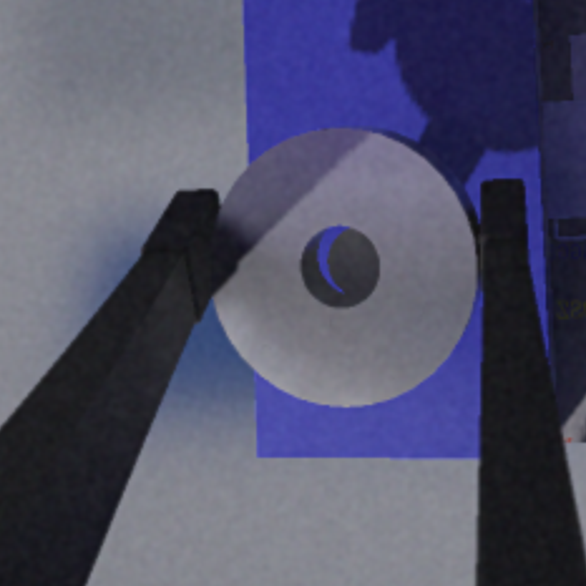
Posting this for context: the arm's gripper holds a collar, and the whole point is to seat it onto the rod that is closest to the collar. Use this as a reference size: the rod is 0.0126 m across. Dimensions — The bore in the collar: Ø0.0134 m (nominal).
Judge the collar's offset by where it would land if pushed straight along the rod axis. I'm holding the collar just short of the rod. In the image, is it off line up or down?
up
